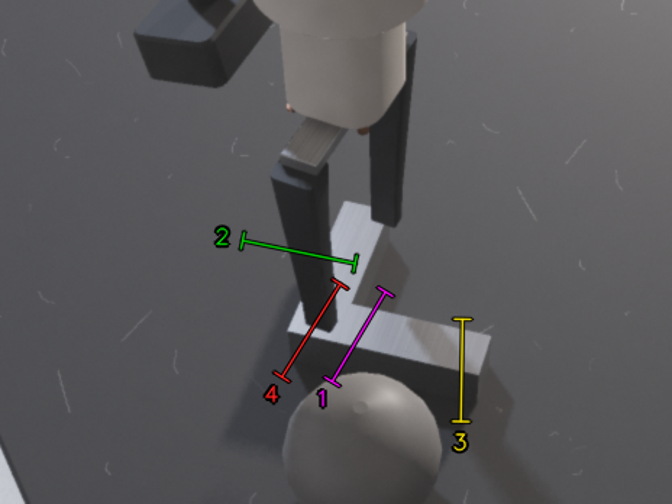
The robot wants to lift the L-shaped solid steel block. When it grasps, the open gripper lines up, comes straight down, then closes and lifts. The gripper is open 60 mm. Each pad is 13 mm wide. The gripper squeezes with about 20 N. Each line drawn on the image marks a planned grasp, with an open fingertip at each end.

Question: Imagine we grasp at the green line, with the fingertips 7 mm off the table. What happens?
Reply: A finger hits the L-shaped solid steel block on the way in.
